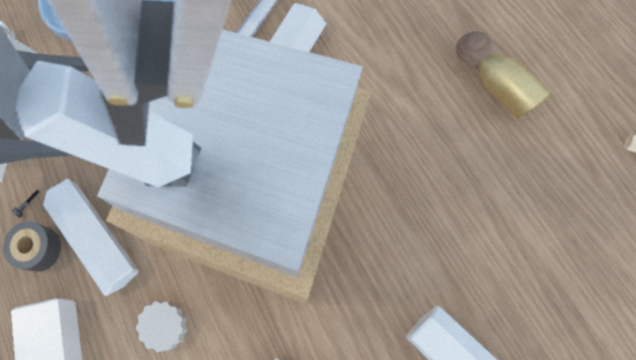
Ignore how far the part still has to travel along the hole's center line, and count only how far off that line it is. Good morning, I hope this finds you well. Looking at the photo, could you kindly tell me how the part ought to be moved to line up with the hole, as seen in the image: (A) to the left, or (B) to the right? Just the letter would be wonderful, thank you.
A
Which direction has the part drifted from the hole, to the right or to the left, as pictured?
It has drifted to the right.
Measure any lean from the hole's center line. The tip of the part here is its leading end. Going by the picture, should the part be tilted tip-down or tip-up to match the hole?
tip-up
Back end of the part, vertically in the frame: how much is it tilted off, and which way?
1.6°, up
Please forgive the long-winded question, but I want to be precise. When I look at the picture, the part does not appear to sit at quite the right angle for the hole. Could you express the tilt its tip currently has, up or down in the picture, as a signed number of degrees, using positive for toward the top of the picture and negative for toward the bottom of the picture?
-1.6°
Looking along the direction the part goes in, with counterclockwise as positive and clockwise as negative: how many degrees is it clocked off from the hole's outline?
18.1°
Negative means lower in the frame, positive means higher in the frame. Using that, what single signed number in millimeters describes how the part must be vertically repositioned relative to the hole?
+0.9 mm
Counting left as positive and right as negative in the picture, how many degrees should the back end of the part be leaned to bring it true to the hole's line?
-21.2°
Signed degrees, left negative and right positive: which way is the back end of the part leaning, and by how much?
-21.2°
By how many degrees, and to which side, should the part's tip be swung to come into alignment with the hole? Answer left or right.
21.2 degrees, left
